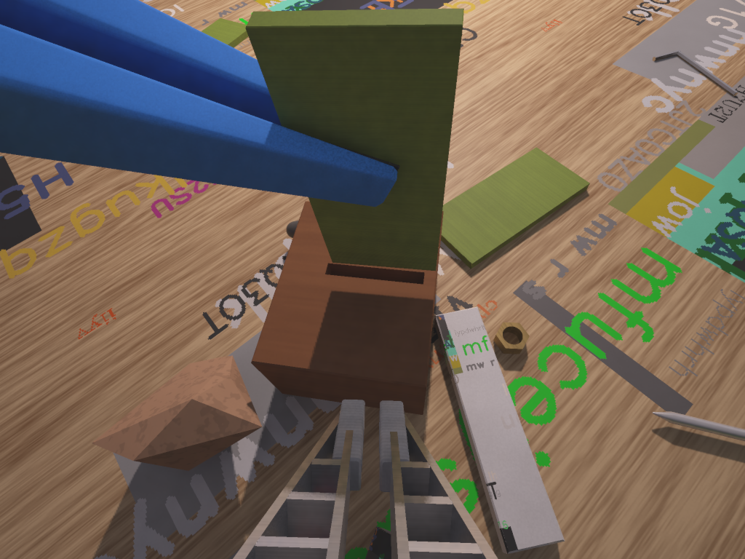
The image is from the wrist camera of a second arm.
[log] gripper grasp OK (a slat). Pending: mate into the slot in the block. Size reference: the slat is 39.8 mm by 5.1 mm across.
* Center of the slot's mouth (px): (374, 273)
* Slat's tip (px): (384, 261)
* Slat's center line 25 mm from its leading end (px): (379, 223)
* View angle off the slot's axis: 32.6 degrees
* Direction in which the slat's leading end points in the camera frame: [0.09, 0.45, 0.89]
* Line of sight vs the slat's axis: 29.9 degrees
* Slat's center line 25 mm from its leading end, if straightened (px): (379, 218)
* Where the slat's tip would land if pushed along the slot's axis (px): (385, 274)
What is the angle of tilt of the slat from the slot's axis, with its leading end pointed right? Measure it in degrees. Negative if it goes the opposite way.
+1.0
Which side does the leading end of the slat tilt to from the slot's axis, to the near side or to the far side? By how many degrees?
4.4 degrees to the far side
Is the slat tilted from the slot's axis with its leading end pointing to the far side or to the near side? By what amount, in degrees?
4.4 degrees to the far side
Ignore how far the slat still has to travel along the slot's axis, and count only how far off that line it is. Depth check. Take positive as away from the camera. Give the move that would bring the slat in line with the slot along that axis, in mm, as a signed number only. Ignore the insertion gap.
+1.0
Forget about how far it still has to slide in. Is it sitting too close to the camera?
Yes
